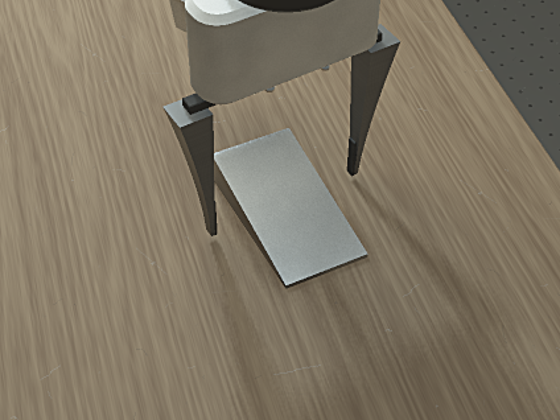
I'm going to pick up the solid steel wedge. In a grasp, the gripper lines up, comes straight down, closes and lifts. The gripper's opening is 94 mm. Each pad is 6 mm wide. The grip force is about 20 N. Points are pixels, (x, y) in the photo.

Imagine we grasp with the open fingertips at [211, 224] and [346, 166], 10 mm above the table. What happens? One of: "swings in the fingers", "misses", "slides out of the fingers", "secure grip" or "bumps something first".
secure grip
